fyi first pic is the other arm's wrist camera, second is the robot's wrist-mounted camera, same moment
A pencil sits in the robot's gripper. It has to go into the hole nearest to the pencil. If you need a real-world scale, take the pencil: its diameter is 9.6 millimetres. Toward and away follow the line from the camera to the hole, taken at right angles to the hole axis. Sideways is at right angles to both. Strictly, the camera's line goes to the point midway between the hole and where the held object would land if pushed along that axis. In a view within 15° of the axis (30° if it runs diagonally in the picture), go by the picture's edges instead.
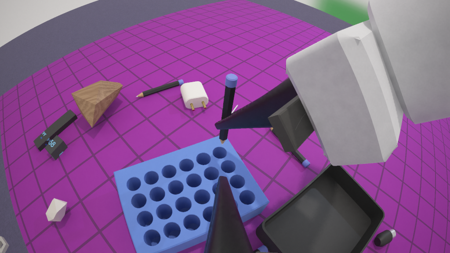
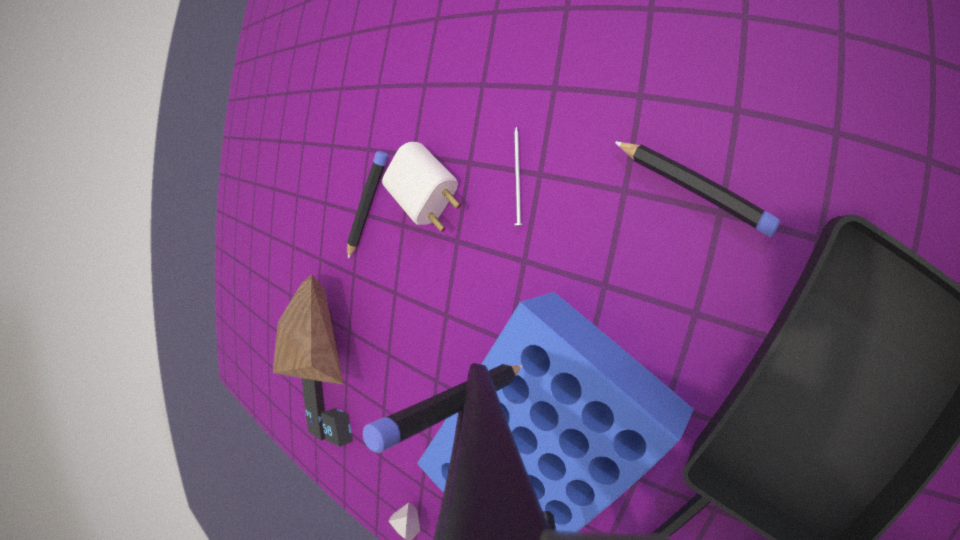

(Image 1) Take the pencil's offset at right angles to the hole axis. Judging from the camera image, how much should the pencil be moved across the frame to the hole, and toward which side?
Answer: 1.5 mm toward the left
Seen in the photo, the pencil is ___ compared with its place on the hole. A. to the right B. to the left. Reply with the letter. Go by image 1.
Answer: A
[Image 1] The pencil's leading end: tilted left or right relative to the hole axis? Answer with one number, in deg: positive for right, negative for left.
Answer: 0
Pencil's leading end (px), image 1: (222, 144)
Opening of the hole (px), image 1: (219, 152)
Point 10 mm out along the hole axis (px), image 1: (220, 147)
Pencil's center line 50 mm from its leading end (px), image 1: (226, 112)
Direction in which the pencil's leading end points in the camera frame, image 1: [-0.10, 0.66, 0.74]
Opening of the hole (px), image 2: (534, 361)
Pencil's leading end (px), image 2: (521, 366)
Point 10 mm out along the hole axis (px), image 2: (524, 366)
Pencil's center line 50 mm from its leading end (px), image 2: (453, 400)
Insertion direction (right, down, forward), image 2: [0.59, -0.09, 0.80]
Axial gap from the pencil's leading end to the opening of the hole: 14.4 mm
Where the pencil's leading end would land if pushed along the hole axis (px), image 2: (536, 358)
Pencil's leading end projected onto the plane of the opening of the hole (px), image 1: (221, 151)
